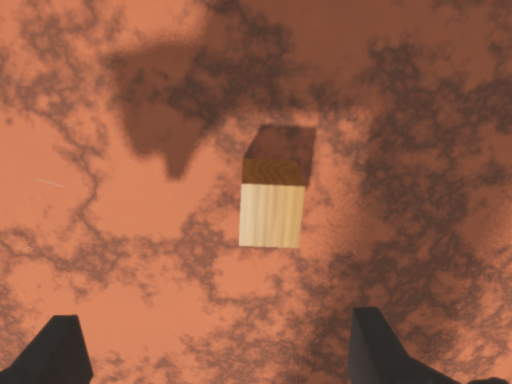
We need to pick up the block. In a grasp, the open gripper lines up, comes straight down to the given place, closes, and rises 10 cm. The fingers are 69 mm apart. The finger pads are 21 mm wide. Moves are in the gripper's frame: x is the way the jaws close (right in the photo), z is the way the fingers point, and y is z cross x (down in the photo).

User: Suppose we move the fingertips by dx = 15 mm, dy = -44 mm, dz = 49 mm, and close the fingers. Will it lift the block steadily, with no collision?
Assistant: No
